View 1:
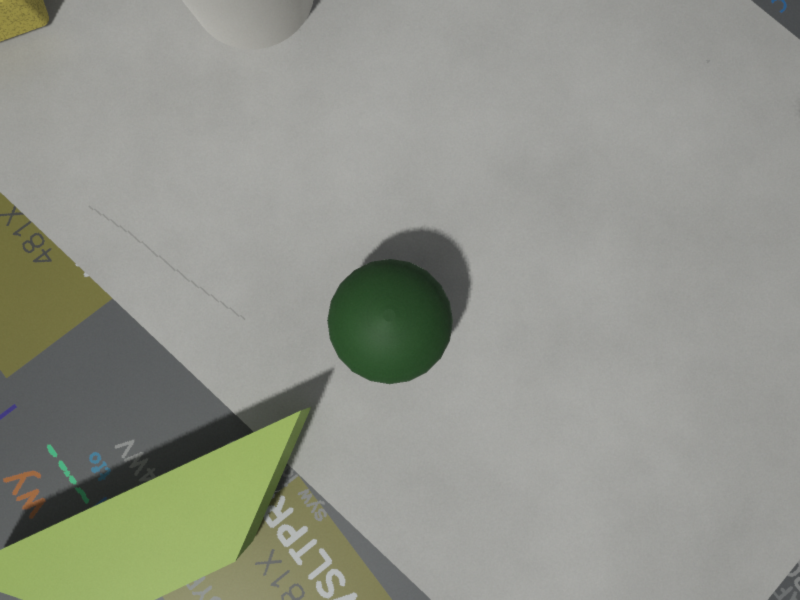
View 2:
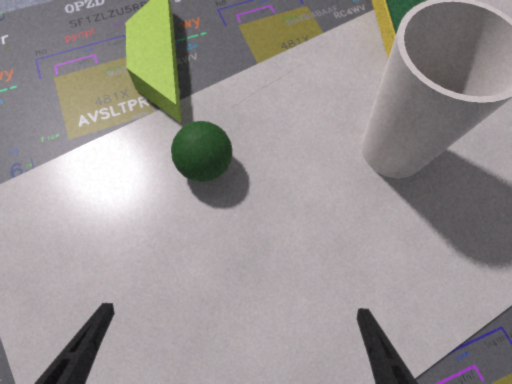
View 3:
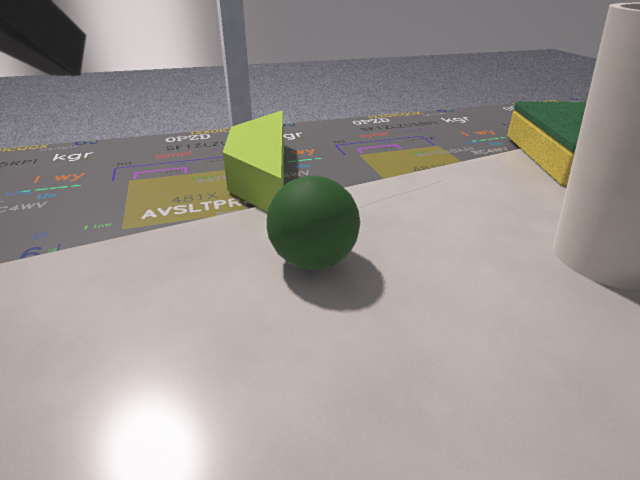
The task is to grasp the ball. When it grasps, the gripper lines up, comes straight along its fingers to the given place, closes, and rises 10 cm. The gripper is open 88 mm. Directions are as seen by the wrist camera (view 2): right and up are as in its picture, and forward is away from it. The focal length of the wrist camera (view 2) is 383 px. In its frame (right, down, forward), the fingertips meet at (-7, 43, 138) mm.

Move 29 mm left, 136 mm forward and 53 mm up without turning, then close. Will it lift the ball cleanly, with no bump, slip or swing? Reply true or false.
false

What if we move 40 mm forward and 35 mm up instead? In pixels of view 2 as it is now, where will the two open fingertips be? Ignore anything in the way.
(145, 206) and (334, 210)
